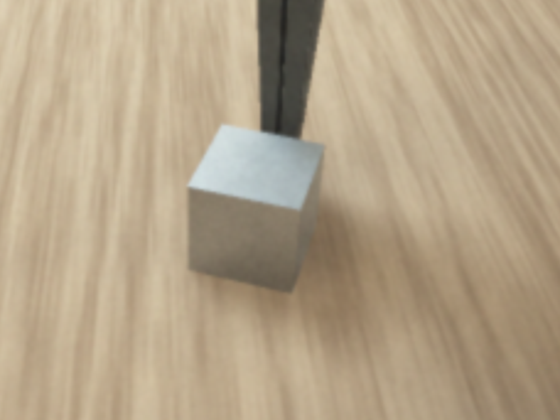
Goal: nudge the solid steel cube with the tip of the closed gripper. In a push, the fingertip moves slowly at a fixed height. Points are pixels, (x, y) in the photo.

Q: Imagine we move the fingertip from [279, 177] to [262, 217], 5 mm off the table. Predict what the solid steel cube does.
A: It slides along with almost no turn.
